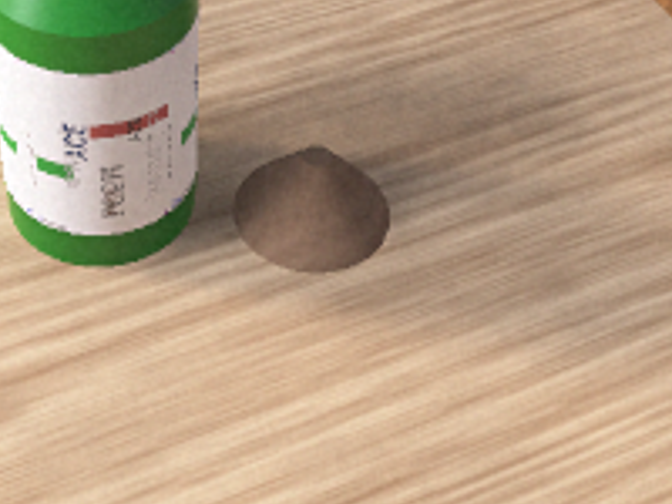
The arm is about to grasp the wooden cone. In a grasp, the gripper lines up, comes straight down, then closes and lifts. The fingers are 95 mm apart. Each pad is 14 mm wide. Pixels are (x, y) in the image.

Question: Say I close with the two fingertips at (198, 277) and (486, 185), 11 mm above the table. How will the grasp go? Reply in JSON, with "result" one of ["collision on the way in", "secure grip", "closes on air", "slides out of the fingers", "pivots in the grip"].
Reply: {"result": "slides out of the fingers"}
